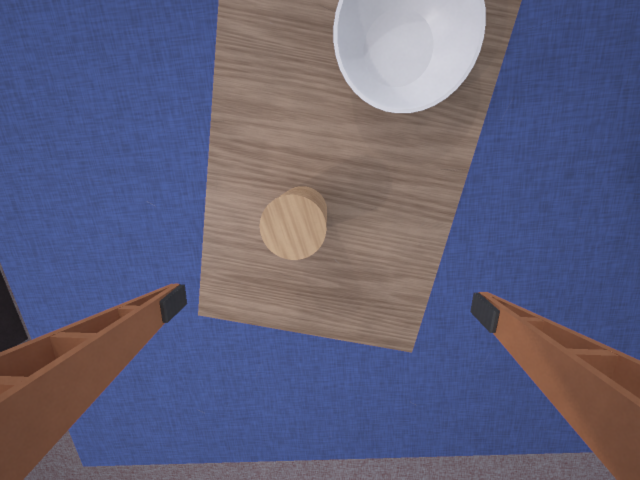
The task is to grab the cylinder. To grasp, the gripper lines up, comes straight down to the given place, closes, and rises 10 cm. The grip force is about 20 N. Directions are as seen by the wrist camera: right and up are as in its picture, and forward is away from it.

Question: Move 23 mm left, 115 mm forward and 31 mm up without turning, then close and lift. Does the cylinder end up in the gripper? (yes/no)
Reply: yes
